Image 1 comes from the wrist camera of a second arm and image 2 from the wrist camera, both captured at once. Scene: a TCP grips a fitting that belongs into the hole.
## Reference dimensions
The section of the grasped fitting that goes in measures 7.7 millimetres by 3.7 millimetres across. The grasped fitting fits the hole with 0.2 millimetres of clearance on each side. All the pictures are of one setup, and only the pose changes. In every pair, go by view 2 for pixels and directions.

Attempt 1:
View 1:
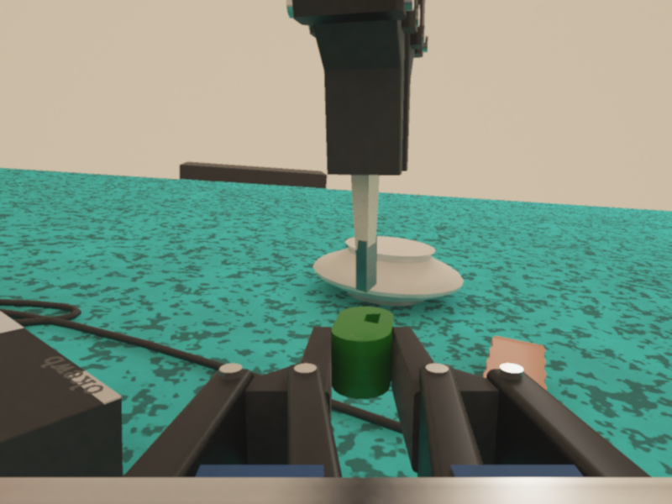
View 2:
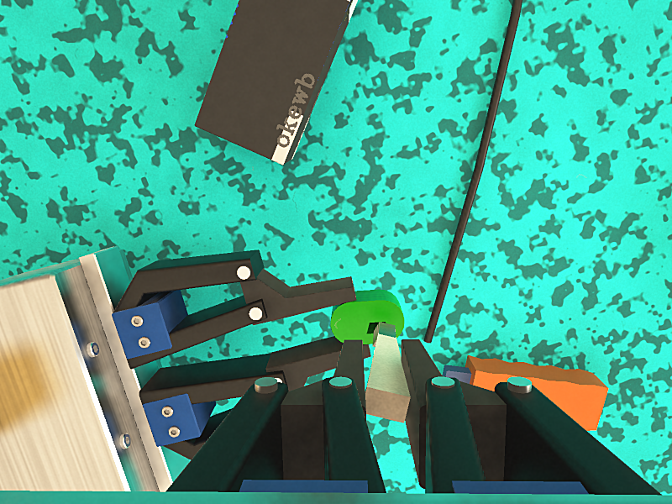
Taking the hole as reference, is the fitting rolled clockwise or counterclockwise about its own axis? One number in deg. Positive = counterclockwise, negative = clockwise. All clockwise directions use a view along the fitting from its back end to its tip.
-15.7
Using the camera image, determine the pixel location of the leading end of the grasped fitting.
(386,328)
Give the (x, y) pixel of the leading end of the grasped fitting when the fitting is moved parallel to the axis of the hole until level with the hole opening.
(384,321)
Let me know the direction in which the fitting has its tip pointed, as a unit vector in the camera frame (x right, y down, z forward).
[0.10, -0.17, 0.98]
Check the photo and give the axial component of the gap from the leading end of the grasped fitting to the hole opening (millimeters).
8.1

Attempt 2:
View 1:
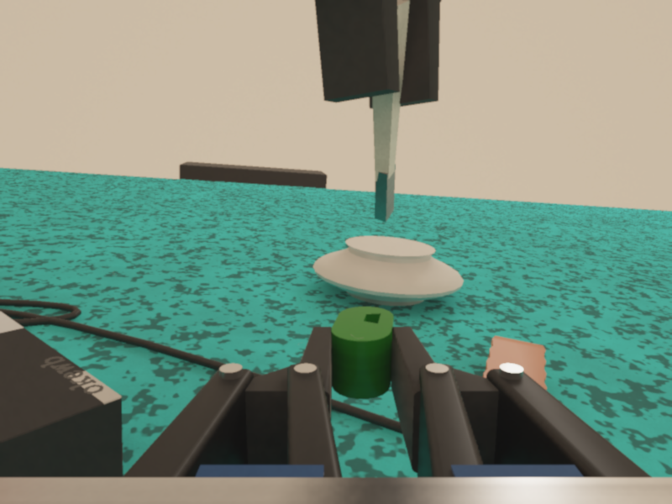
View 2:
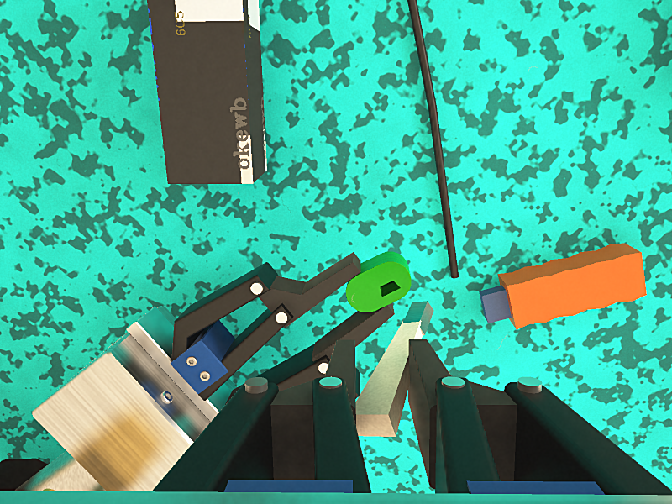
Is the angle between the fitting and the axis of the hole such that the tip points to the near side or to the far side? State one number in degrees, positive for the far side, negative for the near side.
-8.8
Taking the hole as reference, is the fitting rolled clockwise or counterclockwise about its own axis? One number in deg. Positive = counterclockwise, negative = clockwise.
-11.9
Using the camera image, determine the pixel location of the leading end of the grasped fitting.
(421,306)
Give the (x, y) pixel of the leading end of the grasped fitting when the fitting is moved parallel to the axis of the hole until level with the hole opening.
(415,281)
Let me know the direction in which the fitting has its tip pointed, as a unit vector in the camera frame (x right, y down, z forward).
[0.35, -0.41, 0.84]
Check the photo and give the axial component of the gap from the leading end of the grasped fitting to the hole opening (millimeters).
27.6

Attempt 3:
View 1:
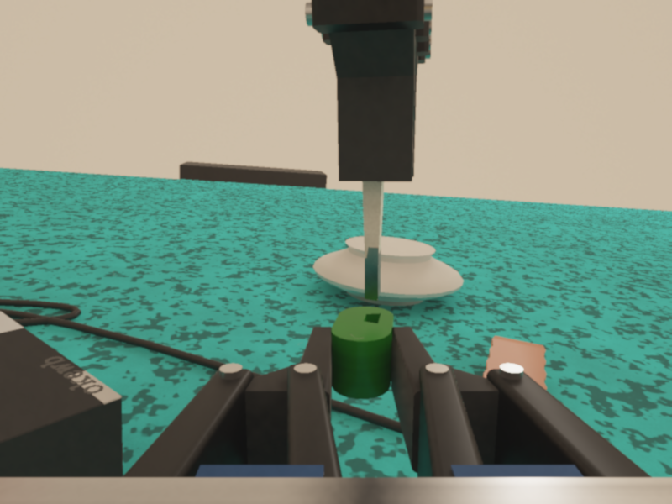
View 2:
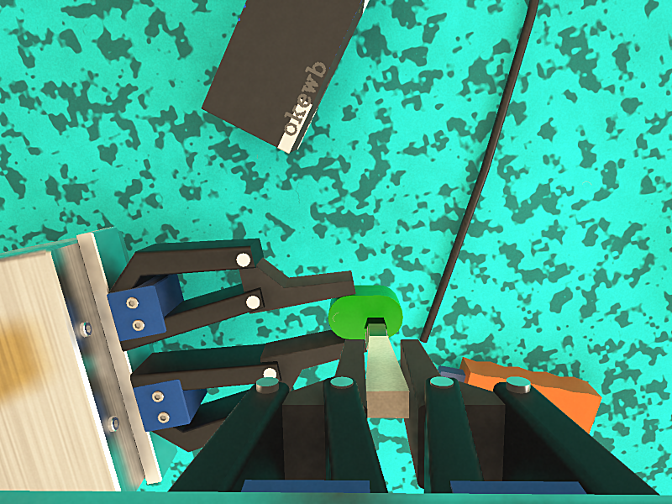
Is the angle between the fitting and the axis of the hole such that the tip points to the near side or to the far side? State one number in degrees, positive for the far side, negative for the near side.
0.0
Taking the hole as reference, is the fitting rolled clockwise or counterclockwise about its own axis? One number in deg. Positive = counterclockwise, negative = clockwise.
0.0
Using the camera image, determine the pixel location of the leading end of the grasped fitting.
(376,328)
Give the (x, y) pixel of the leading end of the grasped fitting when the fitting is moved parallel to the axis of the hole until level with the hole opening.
(375,323)
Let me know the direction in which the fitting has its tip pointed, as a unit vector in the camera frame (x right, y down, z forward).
[0.04, -0.16, 0.99]
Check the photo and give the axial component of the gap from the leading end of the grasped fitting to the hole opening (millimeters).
6.4
